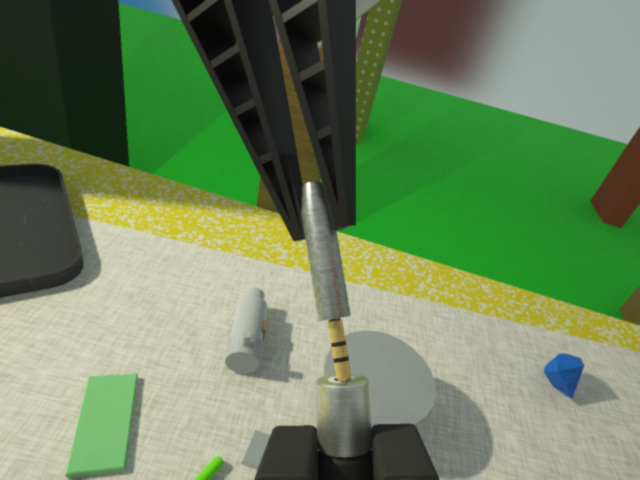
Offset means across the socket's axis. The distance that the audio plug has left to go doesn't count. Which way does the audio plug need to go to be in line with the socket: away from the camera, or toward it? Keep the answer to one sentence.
It needs to go away from the camera.
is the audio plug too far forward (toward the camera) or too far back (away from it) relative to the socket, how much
too far forward, 2.1 mm
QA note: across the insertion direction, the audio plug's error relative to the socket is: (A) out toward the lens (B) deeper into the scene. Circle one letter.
A
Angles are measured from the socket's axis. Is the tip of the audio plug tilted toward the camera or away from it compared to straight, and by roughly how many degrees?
Toward the camera, 5.3°
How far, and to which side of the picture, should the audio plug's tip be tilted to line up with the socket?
7.6° to the left
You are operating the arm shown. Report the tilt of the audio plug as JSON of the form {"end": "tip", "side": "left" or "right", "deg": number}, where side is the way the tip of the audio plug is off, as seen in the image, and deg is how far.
{"end": "tip", "side": "right", "deg": 7.6}
